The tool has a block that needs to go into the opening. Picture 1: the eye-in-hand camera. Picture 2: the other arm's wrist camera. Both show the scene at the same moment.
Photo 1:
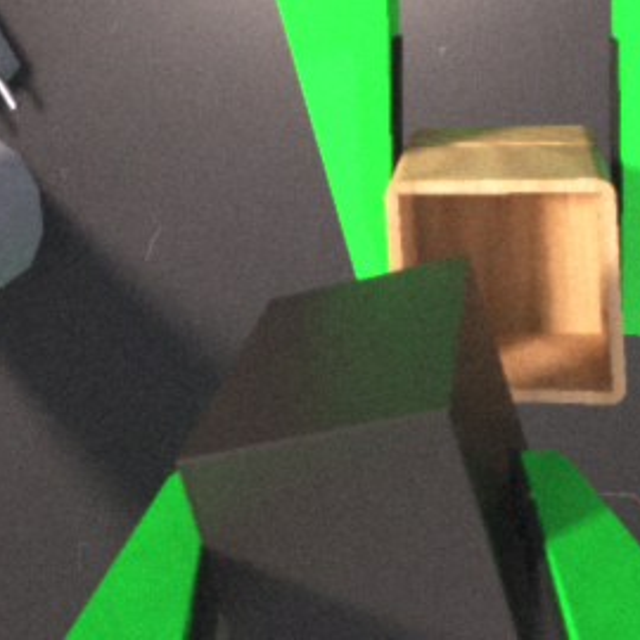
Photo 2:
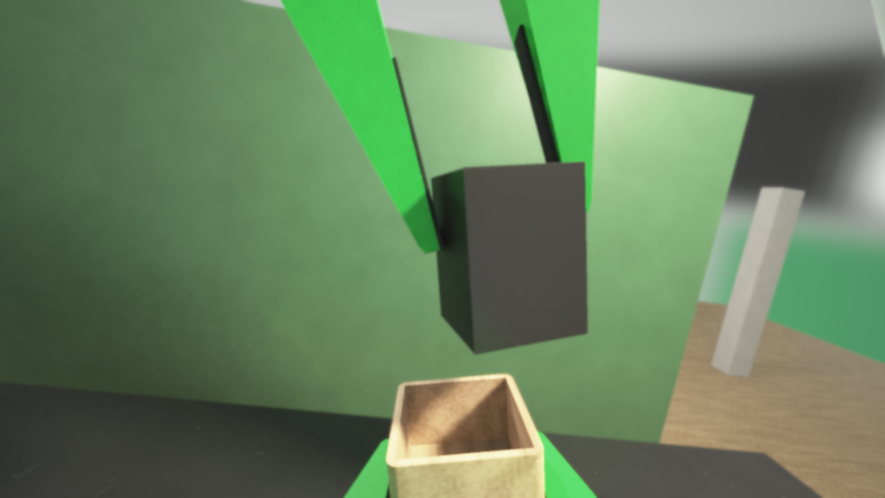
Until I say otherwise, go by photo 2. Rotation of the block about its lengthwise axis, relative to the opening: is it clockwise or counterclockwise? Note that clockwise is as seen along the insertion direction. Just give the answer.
Counterclockwise
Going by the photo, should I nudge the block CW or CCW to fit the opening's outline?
Nudge it 13° CW.
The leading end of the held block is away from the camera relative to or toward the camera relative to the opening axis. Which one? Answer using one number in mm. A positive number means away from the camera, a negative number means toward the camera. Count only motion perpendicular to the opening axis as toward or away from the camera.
3.1
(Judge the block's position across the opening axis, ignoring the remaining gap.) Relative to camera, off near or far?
Far
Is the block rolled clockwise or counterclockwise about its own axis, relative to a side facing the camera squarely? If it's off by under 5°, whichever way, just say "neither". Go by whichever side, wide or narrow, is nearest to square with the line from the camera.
Counterclockwise
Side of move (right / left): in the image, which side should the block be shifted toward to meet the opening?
Left
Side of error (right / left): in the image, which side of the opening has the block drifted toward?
Right
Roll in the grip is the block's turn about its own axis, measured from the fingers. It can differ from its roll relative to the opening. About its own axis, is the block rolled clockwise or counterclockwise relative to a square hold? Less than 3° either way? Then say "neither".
Counterclockwise
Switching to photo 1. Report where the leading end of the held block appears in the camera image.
x=398, y=375
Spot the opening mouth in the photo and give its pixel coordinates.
x=503, y=291
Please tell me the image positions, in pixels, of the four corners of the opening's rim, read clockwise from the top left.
x=397, y=193, x=601, y=191, x=613, y=392, x=410, y=385
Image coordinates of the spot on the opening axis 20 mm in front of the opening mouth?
x=500, y=384
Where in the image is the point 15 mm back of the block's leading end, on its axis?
x=375, y=470
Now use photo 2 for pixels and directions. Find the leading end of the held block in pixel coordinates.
x=506, y=324
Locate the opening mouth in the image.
x=459, y=411
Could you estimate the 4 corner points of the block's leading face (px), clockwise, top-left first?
x=440, y=316, x=528, y=302, x=587, y=334, x=474, y=355
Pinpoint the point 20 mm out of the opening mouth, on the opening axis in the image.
x=452, y=303
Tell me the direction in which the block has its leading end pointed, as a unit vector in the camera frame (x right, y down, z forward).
[0.07, 0.99, 0.14]
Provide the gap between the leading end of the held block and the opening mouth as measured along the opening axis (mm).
14.8 mm
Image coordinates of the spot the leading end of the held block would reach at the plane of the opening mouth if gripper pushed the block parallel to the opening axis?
x=509, y=400
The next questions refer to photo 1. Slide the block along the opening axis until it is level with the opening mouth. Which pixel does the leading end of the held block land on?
x=414, y=308
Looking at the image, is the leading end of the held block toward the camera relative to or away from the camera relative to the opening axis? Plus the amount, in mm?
Away, 3.8 mm
